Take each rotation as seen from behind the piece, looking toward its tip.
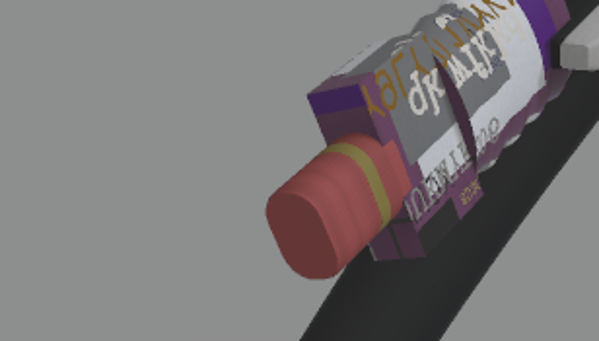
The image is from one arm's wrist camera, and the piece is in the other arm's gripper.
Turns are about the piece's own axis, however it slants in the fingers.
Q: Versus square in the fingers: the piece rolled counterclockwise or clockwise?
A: Clockwise
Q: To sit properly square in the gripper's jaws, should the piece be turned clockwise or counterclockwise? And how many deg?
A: 19° counterclockwise
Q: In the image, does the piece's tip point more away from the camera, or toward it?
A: Toward
